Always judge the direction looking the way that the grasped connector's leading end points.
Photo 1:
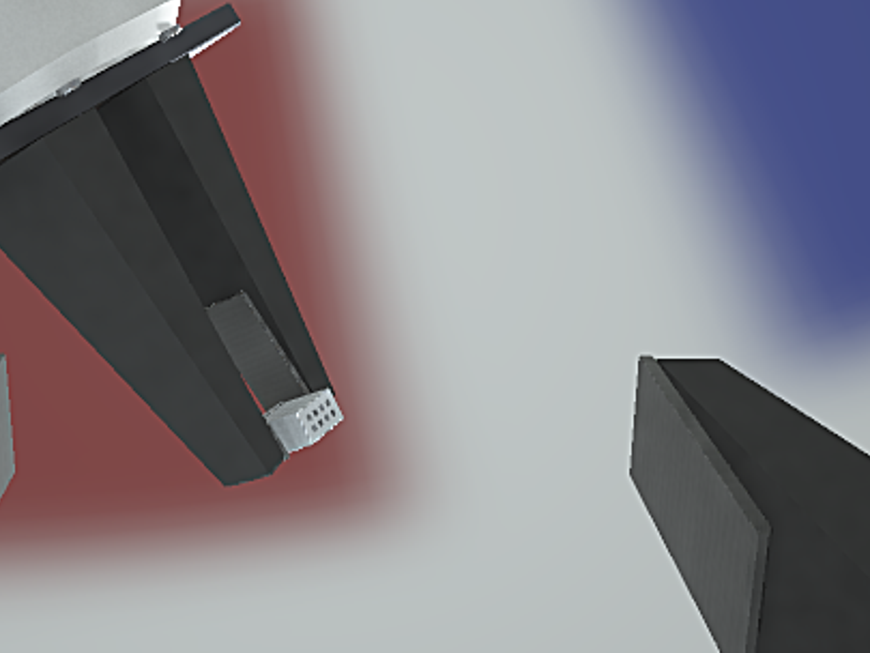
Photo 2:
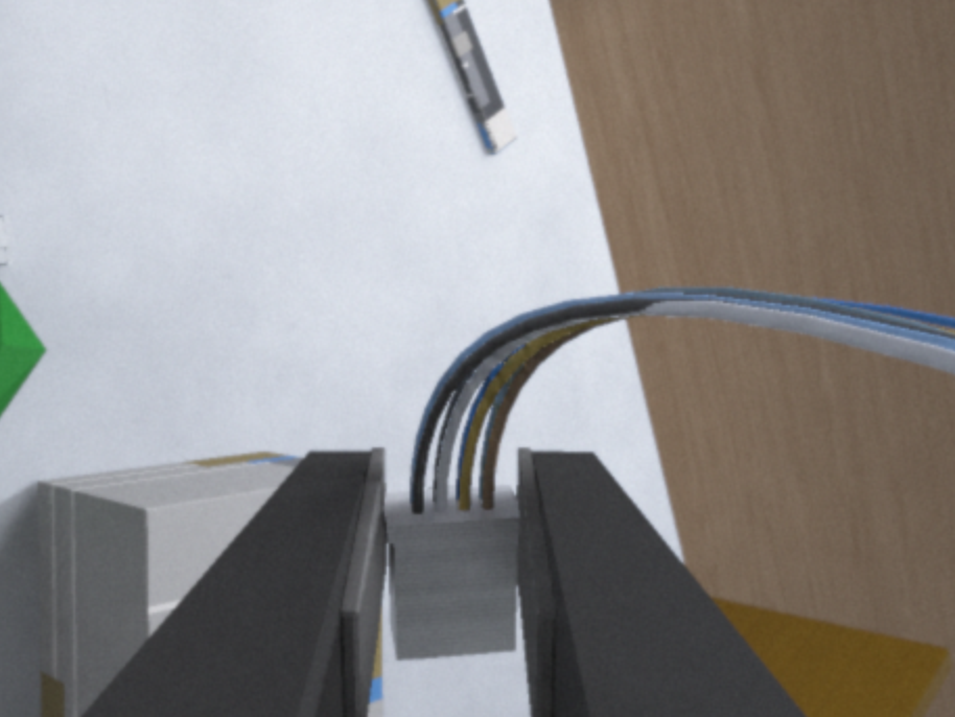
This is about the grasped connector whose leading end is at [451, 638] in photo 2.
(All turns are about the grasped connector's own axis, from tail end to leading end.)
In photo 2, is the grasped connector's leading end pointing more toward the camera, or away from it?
Away
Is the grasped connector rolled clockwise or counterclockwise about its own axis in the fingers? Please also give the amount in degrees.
9° counterclockwise
